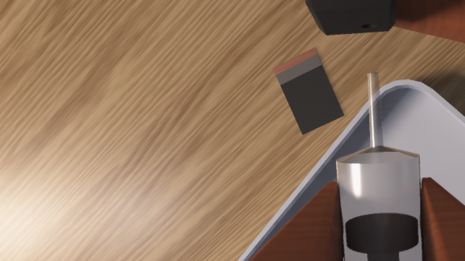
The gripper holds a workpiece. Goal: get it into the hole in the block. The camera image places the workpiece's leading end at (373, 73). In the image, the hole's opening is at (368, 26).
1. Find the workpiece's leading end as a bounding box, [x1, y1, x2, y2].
[367, 72, 378, 73]
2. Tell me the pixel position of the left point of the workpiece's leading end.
(367, 73)
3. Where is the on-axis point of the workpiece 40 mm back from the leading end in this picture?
(381, 218)
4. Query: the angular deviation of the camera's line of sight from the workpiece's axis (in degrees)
87°
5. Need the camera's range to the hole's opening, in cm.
12.6 cm
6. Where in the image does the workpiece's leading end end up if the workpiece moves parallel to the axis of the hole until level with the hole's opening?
(371, 26)
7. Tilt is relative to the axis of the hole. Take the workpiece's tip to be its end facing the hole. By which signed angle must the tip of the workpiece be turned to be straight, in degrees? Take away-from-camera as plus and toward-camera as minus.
+6°
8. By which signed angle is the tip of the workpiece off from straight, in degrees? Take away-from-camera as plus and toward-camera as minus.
-6°
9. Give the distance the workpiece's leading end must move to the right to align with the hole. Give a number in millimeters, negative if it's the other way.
-0.6
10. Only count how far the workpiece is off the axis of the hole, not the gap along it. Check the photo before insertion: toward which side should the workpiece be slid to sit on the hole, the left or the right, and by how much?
The left, 0.6 mm
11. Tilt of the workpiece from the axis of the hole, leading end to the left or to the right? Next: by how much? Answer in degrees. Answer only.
left, 1°
